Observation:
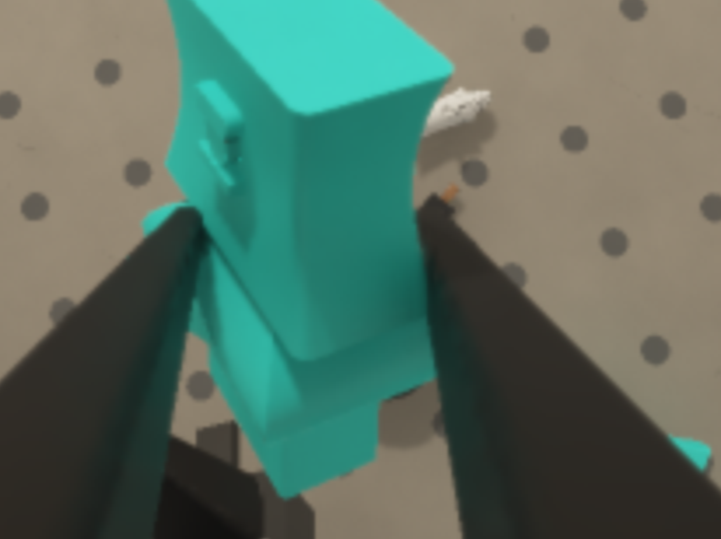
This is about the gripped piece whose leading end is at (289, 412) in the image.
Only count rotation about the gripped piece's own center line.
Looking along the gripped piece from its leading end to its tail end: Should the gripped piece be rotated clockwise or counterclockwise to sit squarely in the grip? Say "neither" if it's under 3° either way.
Counterclockwise
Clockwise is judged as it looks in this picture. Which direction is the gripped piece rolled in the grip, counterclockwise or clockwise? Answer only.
Counterclockwise
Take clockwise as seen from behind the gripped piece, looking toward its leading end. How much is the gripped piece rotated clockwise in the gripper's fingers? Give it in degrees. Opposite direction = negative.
-28
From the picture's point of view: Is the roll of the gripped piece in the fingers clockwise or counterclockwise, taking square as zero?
Counterclockwise
